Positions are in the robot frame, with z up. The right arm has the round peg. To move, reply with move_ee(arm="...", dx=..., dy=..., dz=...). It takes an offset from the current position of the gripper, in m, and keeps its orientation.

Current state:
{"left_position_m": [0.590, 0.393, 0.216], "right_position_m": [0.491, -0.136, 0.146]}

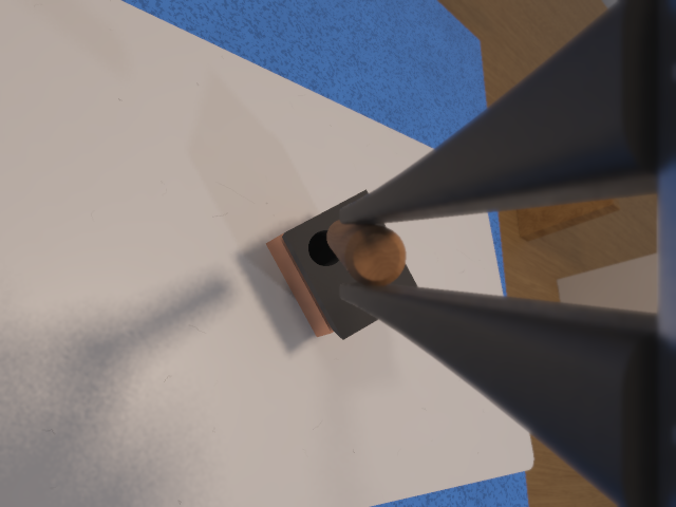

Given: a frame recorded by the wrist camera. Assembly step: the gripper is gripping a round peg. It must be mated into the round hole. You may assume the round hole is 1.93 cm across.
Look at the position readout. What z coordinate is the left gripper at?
0.216
